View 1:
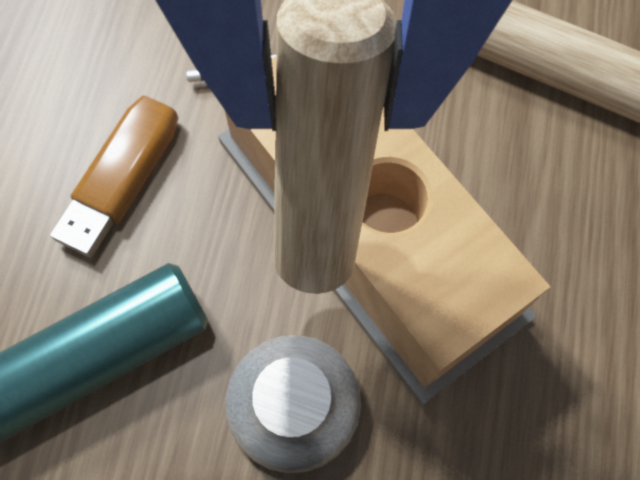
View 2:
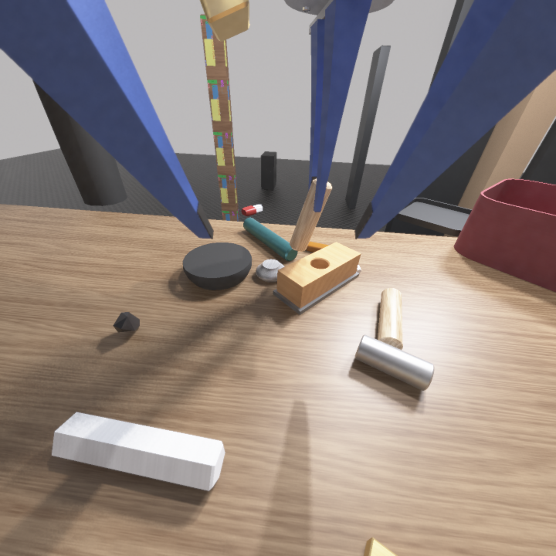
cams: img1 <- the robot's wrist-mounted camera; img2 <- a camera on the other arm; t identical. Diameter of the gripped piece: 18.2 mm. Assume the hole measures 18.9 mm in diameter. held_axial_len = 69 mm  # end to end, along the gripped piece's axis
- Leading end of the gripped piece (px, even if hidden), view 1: (314, 263)
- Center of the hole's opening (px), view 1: (389, 195)
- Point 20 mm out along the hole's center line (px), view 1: (398, 158)
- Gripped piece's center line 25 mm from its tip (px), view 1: (320, 194)
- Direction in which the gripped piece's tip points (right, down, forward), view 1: [-0.06, 0.57, 0.82]
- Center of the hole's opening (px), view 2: (319, 263)
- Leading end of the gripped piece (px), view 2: (297, 247)
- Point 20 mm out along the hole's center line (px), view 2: (322, 245)
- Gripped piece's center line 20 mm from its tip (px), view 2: (303, 230)
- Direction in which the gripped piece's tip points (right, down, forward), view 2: [-0.29, 0.75, 0.59]
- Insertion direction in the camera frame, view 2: [-0.03, 0.81, 0.59]
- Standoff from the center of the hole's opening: 8 mm
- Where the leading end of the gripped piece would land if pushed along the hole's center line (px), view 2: (296, 254)
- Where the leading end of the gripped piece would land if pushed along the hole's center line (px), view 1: (314, 274)
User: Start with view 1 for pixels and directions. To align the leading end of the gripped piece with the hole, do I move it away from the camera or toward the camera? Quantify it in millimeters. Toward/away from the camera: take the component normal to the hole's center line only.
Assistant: Away, 22 mm
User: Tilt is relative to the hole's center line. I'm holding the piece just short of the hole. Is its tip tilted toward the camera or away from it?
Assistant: Toward the camera.
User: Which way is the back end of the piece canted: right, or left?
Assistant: It's canted right.
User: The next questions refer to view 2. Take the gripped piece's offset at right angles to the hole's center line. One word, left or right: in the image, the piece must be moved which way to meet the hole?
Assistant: right
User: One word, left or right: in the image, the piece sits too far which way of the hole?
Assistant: left
